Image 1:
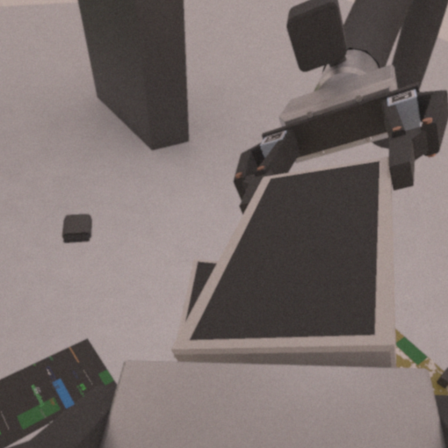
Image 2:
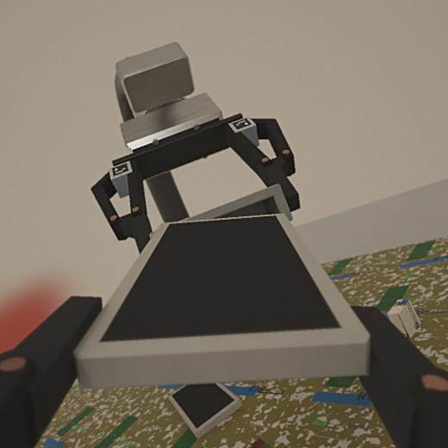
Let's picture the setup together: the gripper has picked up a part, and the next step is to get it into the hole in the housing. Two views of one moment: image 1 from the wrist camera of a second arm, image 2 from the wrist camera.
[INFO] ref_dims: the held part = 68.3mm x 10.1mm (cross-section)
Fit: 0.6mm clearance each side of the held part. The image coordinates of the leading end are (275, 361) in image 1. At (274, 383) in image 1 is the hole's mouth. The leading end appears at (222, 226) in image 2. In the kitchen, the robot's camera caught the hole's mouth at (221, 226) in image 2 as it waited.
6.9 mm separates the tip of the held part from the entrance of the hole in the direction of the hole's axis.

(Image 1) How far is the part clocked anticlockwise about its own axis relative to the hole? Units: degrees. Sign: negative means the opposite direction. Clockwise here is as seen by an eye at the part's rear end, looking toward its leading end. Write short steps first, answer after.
Across its leading end, its midline runs from (178, 362) to (391, 361)
Matched to the hole, that would run from (171, 342) to (388, 382)
So it's rolled about 16° clockwise
Answer: -16

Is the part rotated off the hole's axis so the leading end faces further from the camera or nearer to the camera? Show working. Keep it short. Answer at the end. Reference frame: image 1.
Leading end at (275, 361)
50 mm back along its center line: (301, 265)
If it were straight, that would be at (278, 242)
The difference has a component of 18.6 px further from the camera
At about 1.84 px/mm, that's 18.6 / 1.84 = 10.1 mm
Its rear end leans asin(10.1 / 50) = 12° that way, so its leading end points nearer to the camera
Answer: Nearer

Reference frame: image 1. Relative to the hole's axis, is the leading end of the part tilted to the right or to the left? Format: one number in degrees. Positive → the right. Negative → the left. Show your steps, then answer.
Leading end at (275, 361)
50 mm back along its center line: (301, 265)
If it were straight, that would be at (278, 242)
The difference has a component of 23.9 px to the right
At about 2.63 px/mm, that's 23.9 / 2.63 = 9.1 mm
Its rear end leans asin(9.1 / 50) = 10° that way, so its leading end points to the left
Answer: -10

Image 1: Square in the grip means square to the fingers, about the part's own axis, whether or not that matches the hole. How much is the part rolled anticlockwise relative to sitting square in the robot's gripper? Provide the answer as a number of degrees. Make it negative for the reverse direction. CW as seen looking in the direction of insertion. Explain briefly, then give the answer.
Across its leading end, its midline runs from (178, 362) to (391, 361)
Square in the fingers, that would run from (183, 370) to (389, 352)
So it's rolled about 6° anticlockwise
Answer: 6
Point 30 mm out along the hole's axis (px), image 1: (276, 300)
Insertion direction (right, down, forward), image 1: [-0.03, 0.80, -0.60]
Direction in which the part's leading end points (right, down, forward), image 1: [-0.21, 0.64, -0.74]
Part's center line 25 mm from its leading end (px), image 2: (222, 238)
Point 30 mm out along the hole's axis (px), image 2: (227, 225)
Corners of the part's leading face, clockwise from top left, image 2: (164, 224), (281, 215), (282, 228), (165, 237)
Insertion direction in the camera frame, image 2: [-0.05, 0.04, 1.00]
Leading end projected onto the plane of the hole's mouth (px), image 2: (221, 226)
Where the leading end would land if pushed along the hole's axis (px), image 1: (275, 383)
